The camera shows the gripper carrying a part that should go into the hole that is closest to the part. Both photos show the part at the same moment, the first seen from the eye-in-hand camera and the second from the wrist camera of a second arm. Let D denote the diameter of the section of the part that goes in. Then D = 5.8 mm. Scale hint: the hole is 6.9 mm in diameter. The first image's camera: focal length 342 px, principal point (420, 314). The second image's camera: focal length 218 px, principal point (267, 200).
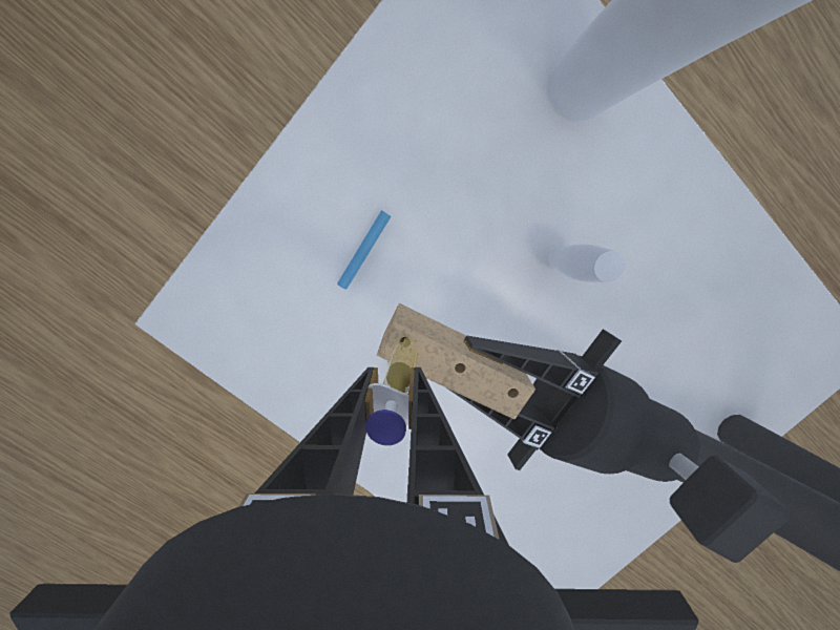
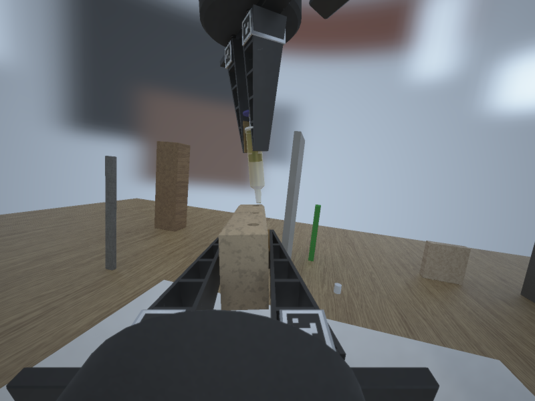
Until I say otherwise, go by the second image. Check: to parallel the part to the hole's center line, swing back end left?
no
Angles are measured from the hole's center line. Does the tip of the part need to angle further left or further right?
Further left
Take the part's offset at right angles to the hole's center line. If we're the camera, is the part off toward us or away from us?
toward us
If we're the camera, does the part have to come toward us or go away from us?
away from us
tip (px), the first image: (408, 340)
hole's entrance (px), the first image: (404, 342)
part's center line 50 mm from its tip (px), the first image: (396, 386)
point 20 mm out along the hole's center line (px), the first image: (402, 356)
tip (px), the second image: (258, 202)
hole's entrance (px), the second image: (255, 205)
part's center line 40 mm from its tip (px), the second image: (255, 158)
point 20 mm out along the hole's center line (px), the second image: (255, 183)
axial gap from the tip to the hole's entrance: 0.3 cm
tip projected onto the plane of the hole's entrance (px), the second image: (258, 205)
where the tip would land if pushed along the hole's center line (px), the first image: (408, 339)
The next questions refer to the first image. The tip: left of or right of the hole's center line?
right
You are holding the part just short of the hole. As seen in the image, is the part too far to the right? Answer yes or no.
Yes
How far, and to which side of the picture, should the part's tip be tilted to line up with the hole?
3° to the left
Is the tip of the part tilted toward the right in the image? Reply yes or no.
yes
